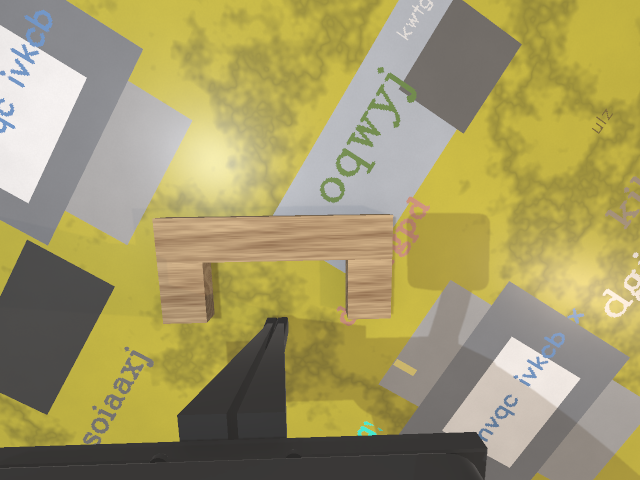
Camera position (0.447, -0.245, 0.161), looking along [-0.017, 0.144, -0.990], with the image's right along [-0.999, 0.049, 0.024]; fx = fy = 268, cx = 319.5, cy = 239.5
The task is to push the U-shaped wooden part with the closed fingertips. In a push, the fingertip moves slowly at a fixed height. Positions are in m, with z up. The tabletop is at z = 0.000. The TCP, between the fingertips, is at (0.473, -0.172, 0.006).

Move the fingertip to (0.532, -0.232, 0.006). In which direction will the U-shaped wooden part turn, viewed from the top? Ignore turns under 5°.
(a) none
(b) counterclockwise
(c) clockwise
c

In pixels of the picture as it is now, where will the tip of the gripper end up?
(167, 232)
